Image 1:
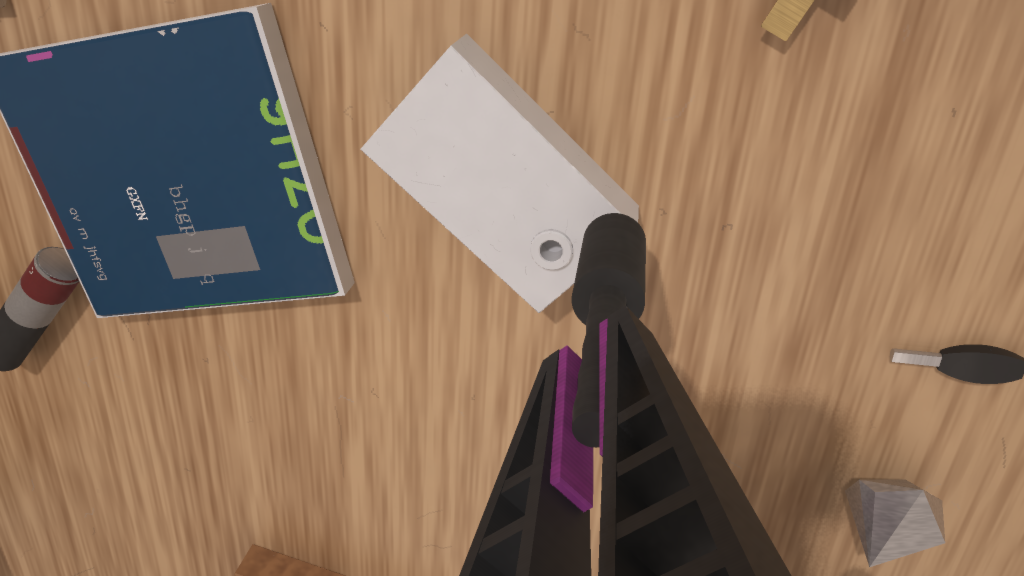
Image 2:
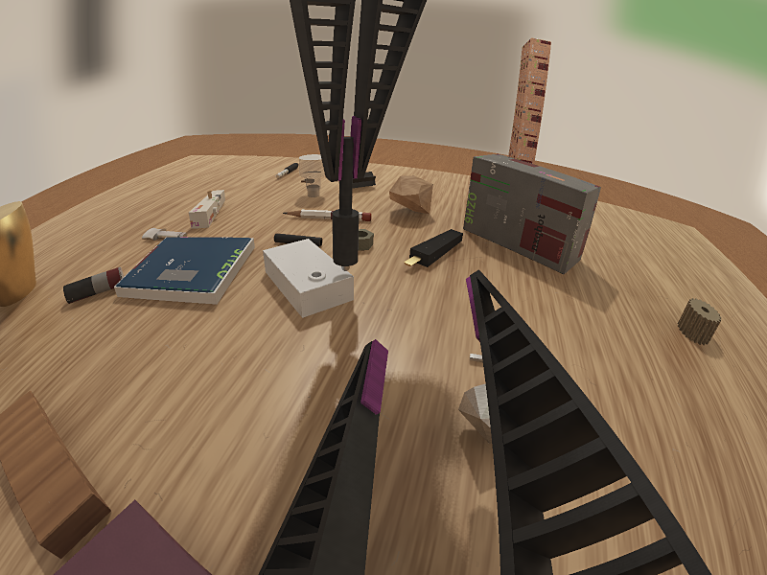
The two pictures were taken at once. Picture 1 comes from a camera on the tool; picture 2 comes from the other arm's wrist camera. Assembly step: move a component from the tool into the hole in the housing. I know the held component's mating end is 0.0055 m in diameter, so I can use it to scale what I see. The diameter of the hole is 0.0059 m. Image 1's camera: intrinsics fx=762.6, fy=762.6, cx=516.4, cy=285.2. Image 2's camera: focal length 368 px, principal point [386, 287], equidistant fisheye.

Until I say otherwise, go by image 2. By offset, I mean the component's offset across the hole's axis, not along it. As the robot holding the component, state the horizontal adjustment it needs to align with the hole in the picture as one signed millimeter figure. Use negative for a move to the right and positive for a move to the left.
+17.6 mm
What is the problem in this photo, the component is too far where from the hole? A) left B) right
B
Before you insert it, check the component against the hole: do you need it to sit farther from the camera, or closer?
Closer
